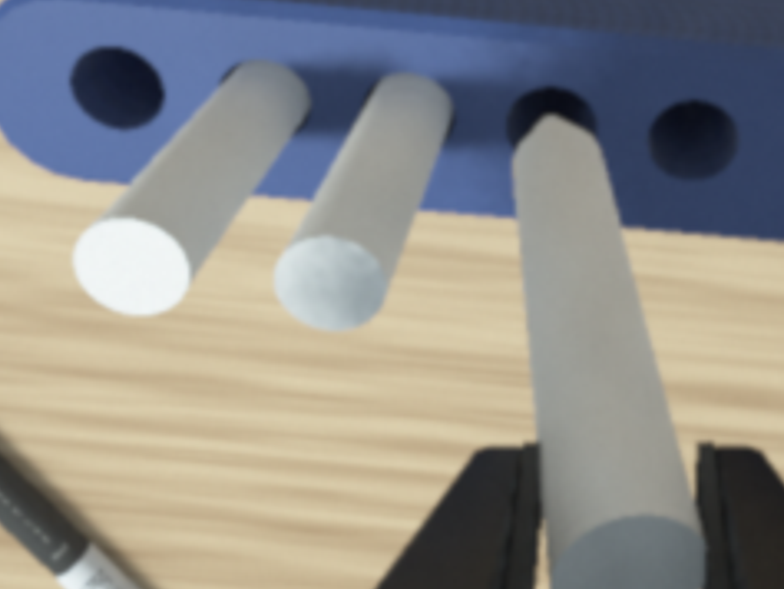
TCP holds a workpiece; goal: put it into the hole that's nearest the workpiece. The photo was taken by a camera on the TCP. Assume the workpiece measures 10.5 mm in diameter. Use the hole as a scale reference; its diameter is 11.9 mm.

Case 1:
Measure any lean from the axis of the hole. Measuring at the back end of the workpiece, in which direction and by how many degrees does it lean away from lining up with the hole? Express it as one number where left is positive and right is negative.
-9°

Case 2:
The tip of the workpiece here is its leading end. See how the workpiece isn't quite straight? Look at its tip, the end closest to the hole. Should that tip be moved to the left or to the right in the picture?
Right

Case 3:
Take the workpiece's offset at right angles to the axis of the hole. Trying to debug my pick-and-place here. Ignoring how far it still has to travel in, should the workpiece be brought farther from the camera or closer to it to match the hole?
Farther
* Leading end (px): (550, 125)
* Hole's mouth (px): (551, 128)
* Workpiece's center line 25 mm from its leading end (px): (572, 246)
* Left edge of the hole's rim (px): (505, 122)
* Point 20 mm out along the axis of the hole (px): (538, 220)
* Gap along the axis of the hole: 1.5 mm
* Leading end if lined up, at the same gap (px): (550, 133)
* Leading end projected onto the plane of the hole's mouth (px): (551, 119)
